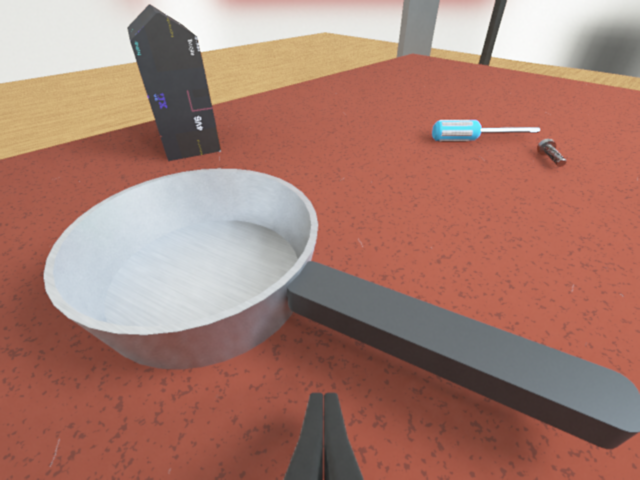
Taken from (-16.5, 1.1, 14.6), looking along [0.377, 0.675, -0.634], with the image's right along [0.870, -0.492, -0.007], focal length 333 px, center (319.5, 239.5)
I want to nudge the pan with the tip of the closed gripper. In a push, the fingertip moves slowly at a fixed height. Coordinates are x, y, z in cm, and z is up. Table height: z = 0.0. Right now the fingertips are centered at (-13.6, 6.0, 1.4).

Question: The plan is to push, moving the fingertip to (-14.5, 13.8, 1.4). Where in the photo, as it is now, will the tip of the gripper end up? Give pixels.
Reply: (235, 289)

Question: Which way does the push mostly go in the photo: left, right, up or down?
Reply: up

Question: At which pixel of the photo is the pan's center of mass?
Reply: (218, 268)

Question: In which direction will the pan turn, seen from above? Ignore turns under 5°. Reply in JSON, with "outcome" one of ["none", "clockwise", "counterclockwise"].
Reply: {"outcome": "none"}

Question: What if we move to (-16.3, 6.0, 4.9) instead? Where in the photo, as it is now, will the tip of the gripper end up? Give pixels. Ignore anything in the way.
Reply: (240, 407)

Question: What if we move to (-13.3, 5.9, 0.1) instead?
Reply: (330, 424)

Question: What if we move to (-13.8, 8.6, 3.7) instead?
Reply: (285, 327)
